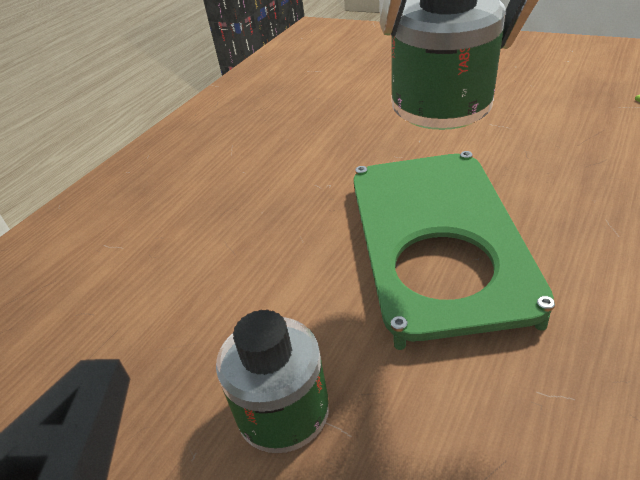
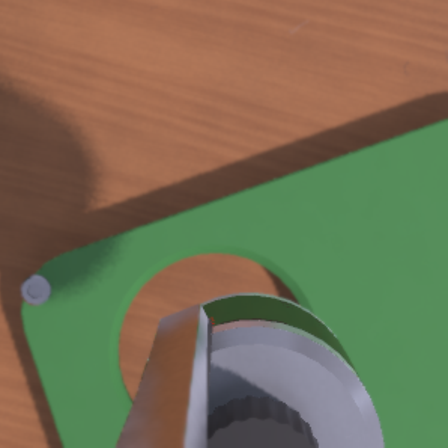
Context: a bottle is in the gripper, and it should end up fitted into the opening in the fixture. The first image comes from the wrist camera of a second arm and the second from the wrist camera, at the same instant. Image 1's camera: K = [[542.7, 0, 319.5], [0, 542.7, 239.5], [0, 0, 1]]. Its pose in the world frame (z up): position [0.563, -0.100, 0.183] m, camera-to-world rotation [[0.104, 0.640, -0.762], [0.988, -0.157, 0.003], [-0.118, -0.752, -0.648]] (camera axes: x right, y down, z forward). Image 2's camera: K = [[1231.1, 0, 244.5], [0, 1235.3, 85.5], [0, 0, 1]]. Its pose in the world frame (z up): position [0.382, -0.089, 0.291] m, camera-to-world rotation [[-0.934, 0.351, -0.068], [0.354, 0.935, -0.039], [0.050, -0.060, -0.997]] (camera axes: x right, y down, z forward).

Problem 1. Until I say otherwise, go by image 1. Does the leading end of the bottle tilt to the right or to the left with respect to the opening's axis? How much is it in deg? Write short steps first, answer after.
Leading end at [441, 106]
30 mm back along its center line: [446, 24]
If it were straight, that would be at [443, 23]
The difference has a component of 3.2 px to the right
At about 3.13 px/mm, that's 3.2 / 3.13 = 1.0 mm
Its tail end leans asin(1.0 / 30) = 2° that way, so its leading end points to the left
Answer: 2 degrees left

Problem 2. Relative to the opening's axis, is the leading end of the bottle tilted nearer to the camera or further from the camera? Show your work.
If it were straight, the bottle would be seen about 62° from end-on
It's seen about 61° from end-on
Its tail end leans 62 - 61 = 1° nearer to the camera, so its leading end points further from the camera
Answer: Further

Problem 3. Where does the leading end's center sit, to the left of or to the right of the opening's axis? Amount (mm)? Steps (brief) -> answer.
Leading end at [441, 106], opening at [443, 260]
Gap along the axis ≈ 73.5 mm
Pushed straight in, it lands at [436, 254]
Its miss has a component of 7.3 px to the left
Scale that way ≈ 2.28 px/mm
Offset = 7.3 / 2.28 = 3.2 mm
Answer: 3.2 mm left

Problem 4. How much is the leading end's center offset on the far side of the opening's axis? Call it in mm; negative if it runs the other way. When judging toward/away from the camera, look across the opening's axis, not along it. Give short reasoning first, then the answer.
Leading end at [441, 106], opening at [443, 260]
Gap along the axis ≈ 73.5 mm
Pushed straight in, it lands at [436, 254]
Its miss has a component of 5.7 px further from the camera
Scale that way ≈ 1.52 px/mm
Offset = 5.7 / 1.52 = 3.8 mm
Answer: 3.8
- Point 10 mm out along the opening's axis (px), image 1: [444, 243]
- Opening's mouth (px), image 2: [215, 352]
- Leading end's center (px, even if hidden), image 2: [248, 400]
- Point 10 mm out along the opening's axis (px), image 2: [216, 359]
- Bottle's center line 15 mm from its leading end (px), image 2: [250, 422]
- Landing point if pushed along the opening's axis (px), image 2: [231, 336]

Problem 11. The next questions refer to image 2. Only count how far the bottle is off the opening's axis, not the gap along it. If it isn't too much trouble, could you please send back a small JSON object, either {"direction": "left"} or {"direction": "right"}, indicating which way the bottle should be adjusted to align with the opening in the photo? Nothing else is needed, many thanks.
{"direction": "left"}

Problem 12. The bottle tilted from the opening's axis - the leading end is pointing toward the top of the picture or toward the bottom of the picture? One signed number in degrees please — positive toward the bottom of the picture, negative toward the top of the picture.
-2

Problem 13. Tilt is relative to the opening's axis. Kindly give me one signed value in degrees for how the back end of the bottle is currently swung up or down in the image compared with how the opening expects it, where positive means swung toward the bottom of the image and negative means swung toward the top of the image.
+2°
